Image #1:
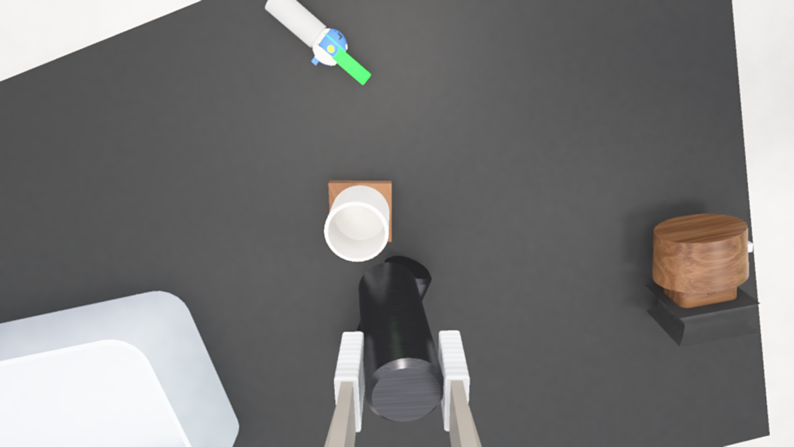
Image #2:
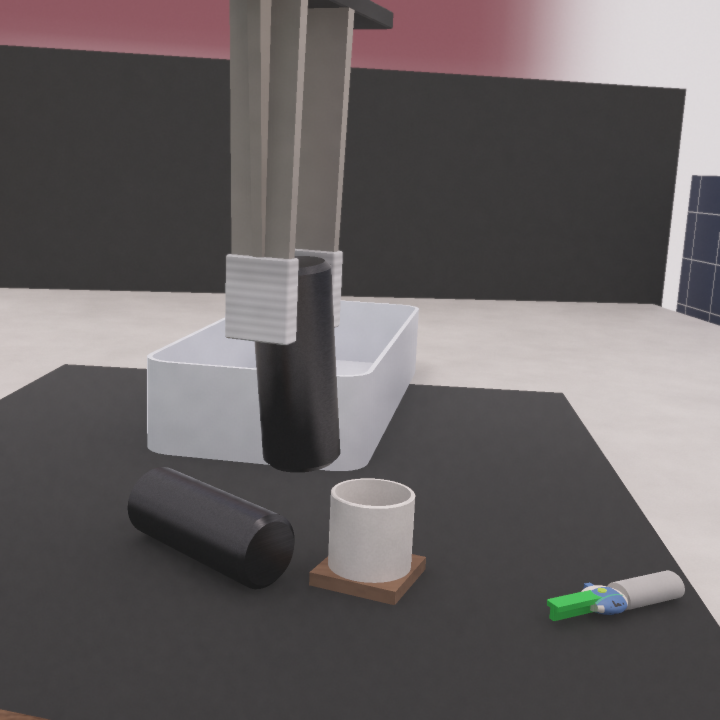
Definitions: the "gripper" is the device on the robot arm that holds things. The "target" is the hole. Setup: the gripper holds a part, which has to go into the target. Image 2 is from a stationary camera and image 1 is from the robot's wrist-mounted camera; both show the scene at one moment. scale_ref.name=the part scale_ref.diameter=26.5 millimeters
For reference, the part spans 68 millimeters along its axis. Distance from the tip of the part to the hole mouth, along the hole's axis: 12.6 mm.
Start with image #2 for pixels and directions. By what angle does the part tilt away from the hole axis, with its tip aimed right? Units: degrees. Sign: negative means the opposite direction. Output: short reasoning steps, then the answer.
Tip at (302, 459)
30 mm back along its center line: (297, 375)
If it were straight, that would be at (305, 373)
The difference has a component of 7.7 px left
At about 2.99 px/mm, that's 7.7 / 2.99 = 2.6 mm
Its rear end leans asin(2.6 / 30) = 5° that way, so its tip points right
So: 5
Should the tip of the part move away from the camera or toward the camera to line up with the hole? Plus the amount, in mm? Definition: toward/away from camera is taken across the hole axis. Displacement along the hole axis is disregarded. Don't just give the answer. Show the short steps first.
Image #2: tip at (302, 459), hole at (373, 492)
Image #1: tip at (387, 286), hole at (356, 232)
Let g be the gap along the axis, d the offset away from image #2's camera, and s the offset to the right in image #2
s ≈ -25.0 mm
In image #2 it looks 9.8 mm out along the axis: 0.94 g + 0.34 d + 0.01 s = 9.8
In image #1 it looks 18.8 mm across the axis (right is positive): -0.81 d - 0.59 s = 18.8
Solving: g = 12.5 mm, d = -5.0 mm
So: 5.0 mm away
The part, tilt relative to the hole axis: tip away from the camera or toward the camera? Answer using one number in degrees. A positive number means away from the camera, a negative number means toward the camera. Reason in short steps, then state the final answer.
Tip at (302, 459)
30 mm back along its center line: (297, 375)
If it were straight, that would be at (305, 373)
The difference has a component of 1.7 px toward the camera
At about 0.68 px/mm, that's 1.7 / 0.68 = 2.5 mm
Its rear end leans asin(2.5 / 30) = 5° that way, so its tip points away from the camera
So: 5
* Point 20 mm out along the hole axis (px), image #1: (352, 250)
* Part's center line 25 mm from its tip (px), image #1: (392, 317)
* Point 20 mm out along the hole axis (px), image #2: (375, 437)
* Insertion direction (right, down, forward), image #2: [-0.05, 0.98, 0.20]
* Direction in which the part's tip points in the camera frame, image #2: [0.04, 0.96, 0.28]
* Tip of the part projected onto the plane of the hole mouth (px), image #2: (300, 494)
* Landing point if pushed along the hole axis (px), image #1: (387, 273)
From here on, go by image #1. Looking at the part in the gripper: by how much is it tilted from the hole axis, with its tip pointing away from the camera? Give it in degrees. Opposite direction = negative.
-2
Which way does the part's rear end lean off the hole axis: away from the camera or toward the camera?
Away
